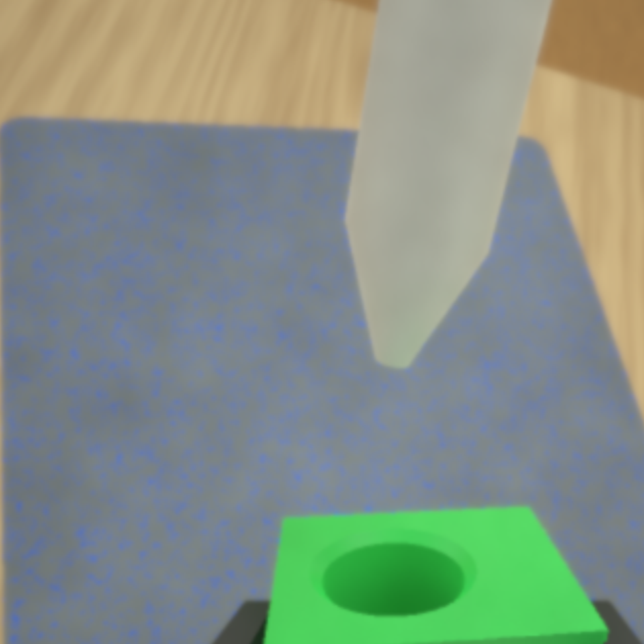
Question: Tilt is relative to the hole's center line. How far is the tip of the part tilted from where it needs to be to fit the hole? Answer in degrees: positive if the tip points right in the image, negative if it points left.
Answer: -12°
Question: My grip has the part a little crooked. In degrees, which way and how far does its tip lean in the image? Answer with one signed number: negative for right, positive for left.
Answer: 12°
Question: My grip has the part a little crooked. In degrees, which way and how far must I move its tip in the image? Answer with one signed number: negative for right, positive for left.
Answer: -12°
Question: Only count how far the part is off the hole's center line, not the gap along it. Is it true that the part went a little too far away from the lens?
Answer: Yes
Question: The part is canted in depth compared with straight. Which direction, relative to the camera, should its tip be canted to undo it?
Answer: Toward the camera
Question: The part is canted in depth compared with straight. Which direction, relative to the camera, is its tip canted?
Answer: Away from the camera
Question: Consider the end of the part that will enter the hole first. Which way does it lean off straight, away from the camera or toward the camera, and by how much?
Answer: Away from the camera, 3°
